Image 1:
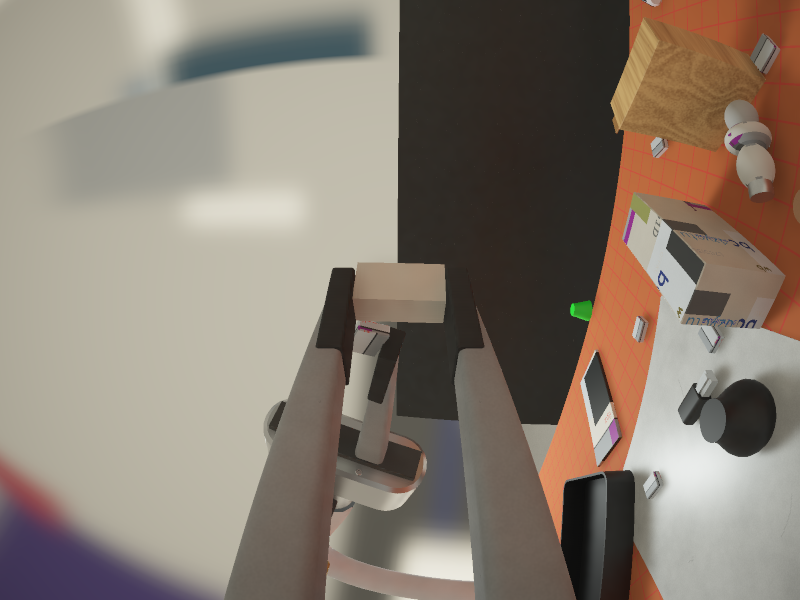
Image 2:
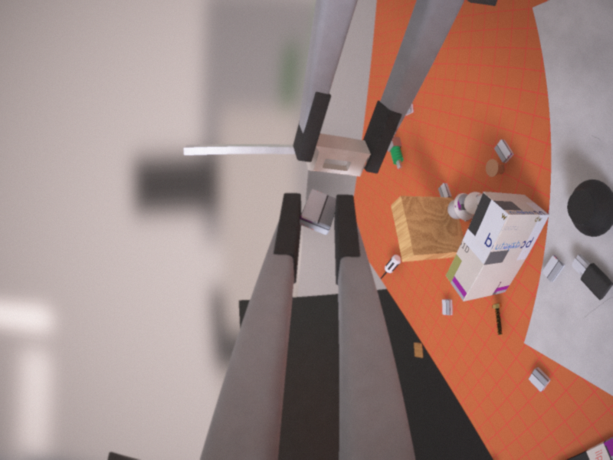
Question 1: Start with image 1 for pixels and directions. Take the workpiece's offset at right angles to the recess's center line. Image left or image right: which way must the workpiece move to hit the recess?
Image right
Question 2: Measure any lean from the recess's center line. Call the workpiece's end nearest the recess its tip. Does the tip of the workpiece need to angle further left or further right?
Further left
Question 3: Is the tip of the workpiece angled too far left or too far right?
Too far right
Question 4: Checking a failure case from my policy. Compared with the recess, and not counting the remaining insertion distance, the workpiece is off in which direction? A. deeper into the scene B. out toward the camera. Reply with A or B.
A
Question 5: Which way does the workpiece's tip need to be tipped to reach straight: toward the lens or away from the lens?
Away from the lens, by 3°.
